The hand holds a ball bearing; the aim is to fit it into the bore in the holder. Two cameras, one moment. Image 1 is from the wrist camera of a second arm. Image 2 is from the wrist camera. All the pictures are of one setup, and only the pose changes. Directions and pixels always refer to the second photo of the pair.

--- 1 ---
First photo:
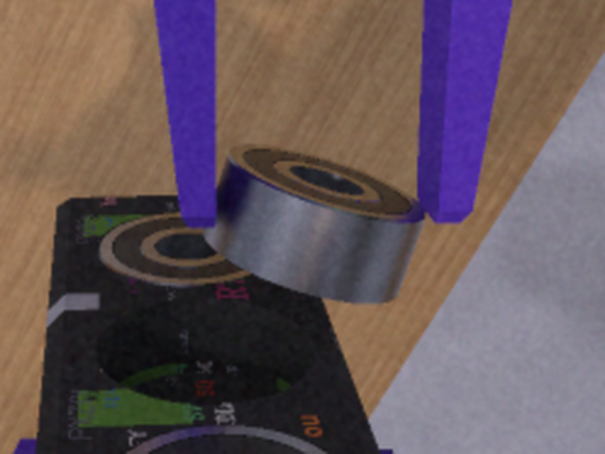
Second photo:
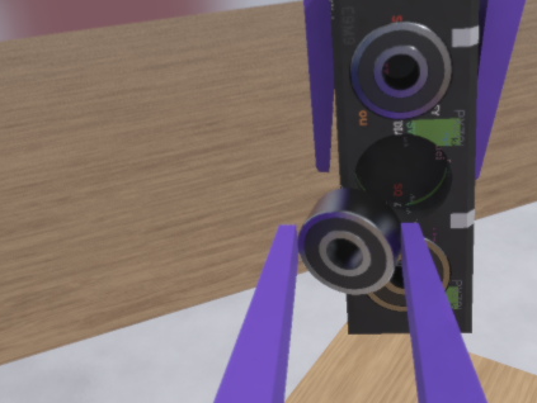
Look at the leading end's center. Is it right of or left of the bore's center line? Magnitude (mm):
left, 14 mm

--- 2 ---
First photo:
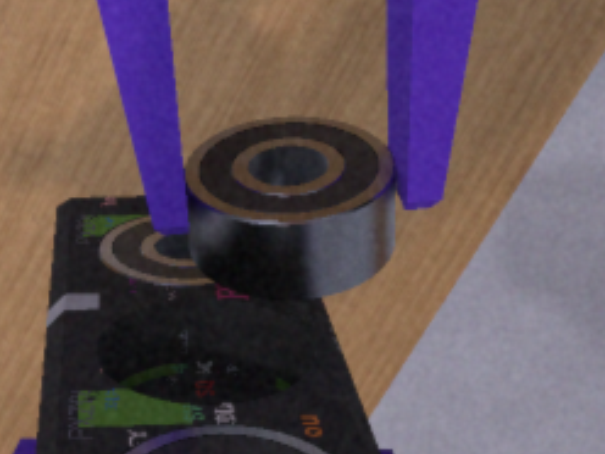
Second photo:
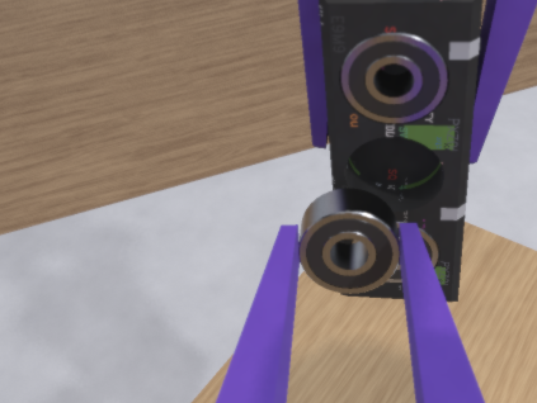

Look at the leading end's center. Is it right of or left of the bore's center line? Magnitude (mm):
left, 11 mm

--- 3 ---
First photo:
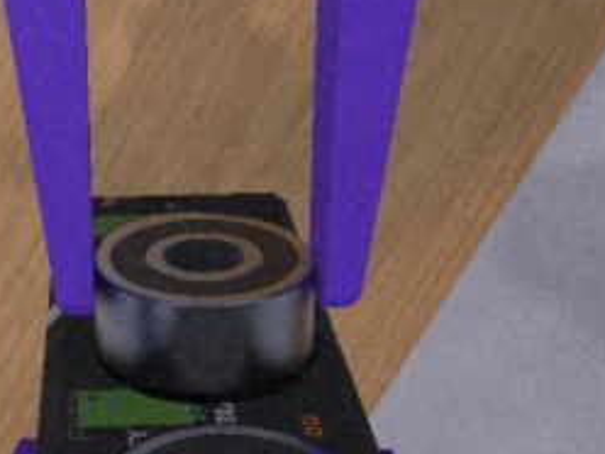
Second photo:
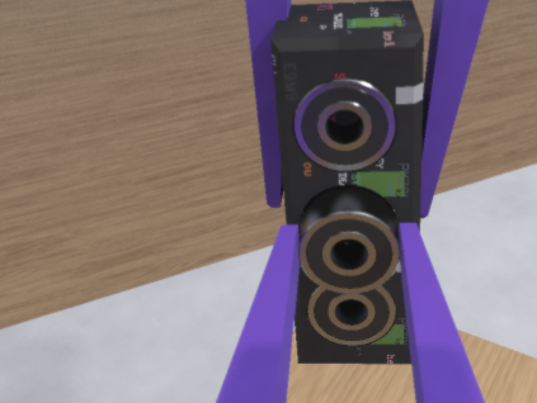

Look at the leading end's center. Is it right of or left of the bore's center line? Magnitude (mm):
0 mm
